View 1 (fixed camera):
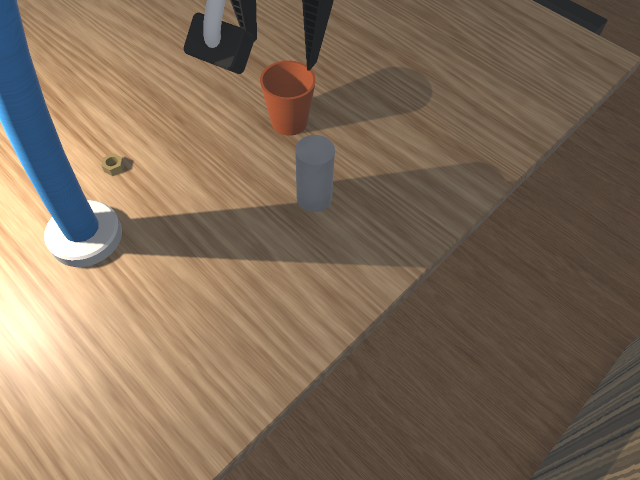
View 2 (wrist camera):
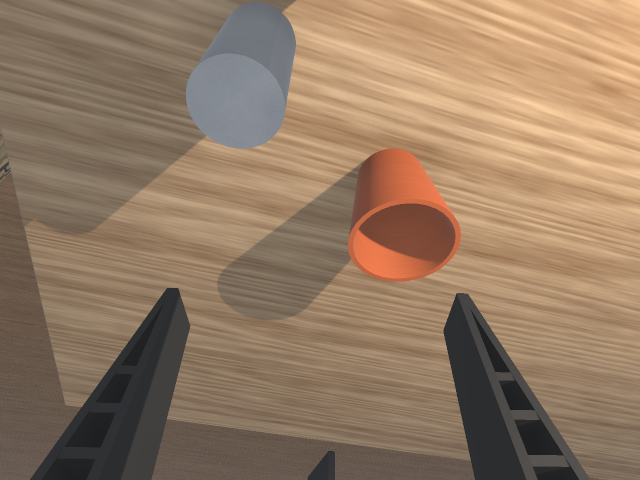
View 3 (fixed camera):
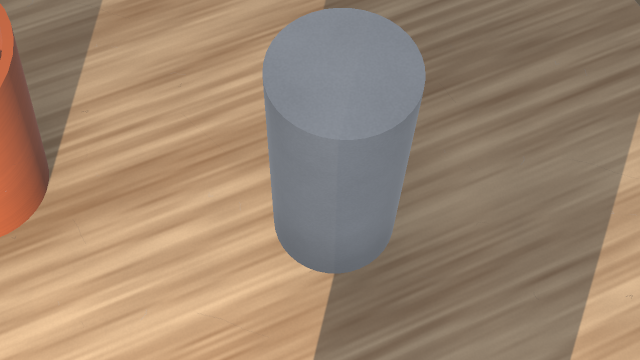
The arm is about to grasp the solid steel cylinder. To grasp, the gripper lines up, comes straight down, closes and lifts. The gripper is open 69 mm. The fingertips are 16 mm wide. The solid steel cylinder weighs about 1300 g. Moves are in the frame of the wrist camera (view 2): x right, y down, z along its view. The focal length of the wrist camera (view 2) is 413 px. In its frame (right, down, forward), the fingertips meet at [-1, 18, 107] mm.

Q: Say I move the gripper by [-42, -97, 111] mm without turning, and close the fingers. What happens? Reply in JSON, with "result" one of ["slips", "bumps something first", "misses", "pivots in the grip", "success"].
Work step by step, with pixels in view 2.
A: Open fingertips: [174, 91] and [304, 93]
Their height above the table: 74 mm
Way in: clear.
The fingers overlap it by 23 mm from their tips.
Width at the pads: 47 mm
Once gripped, the pads press on it head-on.
Weight: about 1300 g
Center of mass: [249, 68], 3 mm horizontally from the middle of where it's gripped
The pads can hold that.
Answer: {"result": "success"}
